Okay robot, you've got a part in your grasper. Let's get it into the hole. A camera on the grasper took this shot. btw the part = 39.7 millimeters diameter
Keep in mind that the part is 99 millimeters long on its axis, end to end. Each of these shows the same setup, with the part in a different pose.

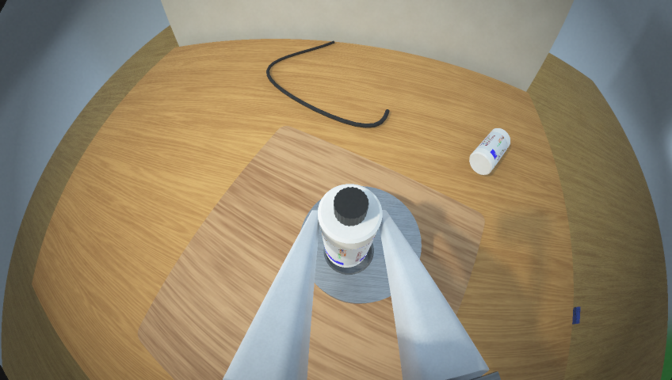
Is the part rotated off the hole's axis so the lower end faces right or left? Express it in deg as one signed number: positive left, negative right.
0
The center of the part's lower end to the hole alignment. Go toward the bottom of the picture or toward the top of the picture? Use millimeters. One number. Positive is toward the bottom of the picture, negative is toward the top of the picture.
0.1
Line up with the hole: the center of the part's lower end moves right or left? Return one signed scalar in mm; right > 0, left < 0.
2.6
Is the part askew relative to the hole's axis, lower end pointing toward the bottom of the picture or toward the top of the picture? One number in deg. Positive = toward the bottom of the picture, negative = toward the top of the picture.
0
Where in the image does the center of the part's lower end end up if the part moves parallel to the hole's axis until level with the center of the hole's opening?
(346, 249)

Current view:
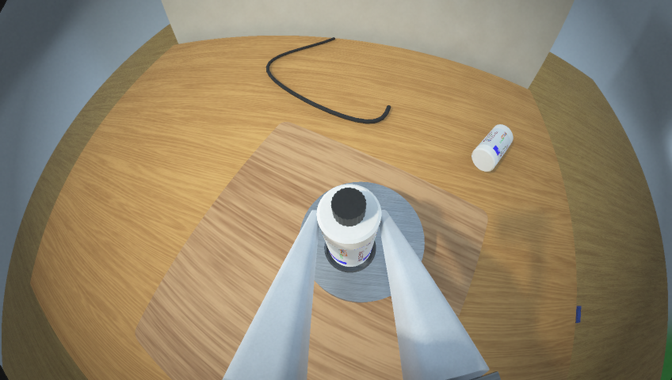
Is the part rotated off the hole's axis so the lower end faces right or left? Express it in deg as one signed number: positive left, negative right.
-3
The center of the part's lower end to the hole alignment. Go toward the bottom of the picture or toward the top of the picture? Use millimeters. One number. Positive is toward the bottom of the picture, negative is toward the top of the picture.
-0.2
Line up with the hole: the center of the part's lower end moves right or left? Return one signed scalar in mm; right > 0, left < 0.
0.0
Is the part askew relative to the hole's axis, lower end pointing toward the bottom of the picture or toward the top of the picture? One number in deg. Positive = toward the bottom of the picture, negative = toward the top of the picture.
0
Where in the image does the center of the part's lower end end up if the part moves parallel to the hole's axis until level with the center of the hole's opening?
(350, 247)

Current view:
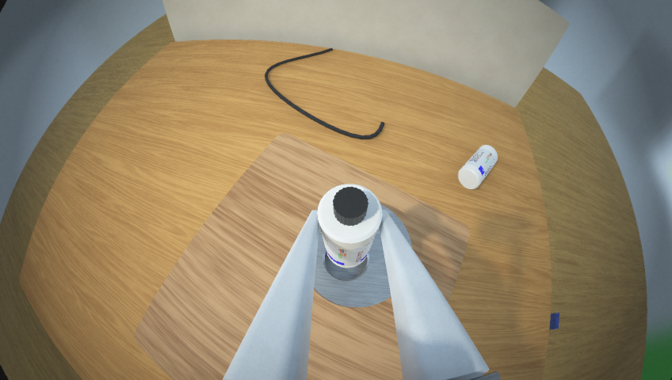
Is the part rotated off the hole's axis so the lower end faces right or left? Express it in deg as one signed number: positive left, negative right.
-5
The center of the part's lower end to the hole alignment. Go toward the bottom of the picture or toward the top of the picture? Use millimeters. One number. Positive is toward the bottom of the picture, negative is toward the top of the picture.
3.5
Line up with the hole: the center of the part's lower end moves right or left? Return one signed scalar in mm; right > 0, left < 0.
2.4
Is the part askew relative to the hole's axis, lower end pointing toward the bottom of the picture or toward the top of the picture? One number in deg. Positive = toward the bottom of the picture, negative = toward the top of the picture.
0
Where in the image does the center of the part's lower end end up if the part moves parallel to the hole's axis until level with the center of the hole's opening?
(344, 254)

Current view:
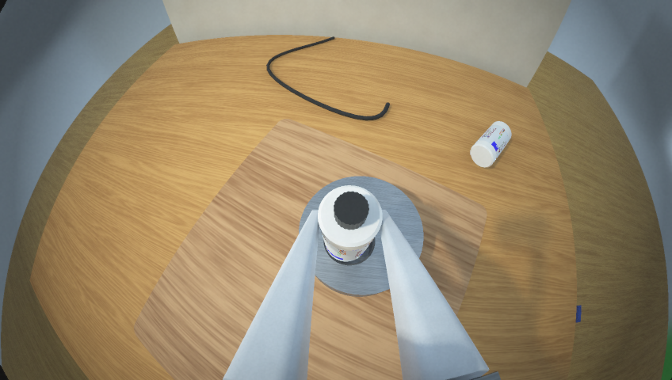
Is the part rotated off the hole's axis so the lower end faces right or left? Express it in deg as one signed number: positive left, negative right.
1
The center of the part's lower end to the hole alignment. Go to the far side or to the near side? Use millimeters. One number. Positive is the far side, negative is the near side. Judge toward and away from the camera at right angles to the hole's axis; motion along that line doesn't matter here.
1.9
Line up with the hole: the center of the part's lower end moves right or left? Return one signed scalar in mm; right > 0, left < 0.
3.1
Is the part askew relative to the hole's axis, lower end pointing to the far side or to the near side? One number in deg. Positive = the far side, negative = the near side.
5
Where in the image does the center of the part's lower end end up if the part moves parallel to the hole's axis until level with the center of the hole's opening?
(346, 241)

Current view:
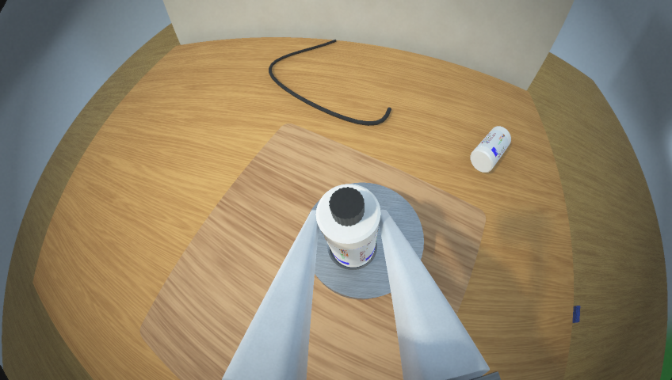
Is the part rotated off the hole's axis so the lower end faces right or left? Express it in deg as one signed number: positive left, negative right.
-5
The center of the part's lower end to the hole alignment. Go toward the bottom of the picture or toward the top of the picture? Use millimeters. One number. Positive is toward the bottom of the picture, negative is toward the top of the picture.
-4.5
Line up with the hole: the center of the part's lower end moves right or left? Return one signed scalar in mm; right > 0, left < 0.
-0.4
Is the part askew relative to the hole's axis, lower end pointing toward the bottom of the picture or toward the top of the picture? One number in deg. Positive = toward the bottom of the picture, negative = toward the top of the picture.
0
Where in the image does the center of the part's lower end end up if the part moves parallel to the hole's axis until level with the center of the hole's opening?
(352, 249)

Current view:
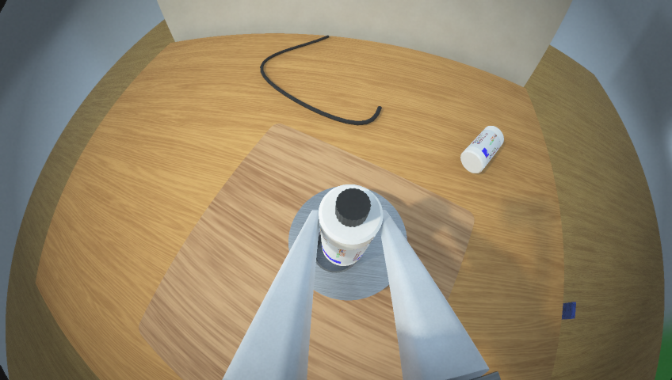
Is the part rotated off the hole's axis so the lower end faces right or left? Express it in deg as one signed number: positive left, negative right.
2
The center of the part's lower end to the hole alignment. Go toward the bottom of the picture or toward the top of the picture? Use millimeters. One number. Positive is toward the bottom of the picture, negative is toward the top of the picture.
-0.8
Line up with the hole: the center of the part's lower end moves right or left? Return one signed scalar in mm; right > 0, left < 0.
-7.2
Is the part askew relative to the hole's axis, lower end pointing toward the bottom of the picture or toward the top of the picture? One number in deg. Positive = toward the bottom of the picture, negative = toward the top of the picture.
1
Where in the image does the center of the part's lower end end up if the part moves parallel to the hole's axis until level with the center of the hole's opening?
(342, 249)

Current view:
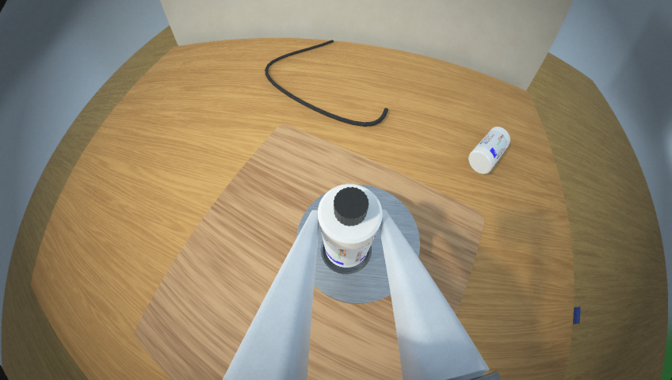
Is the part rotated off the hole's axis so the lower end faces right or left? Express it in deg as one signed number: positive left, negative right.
0
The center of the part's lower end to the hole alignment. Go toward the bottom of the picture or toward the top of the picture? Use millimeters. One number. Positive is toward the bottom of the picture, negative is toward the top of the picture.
0.0
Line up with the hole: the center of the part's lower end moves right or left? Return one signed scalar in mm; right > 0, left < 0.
0.0
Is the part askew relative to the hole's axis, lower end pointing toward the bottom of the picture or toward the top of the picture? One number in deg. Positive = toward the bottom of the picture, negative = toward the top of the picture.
0
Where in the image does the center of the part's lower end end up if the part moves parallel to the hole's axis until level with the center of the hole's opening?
(346, 249)
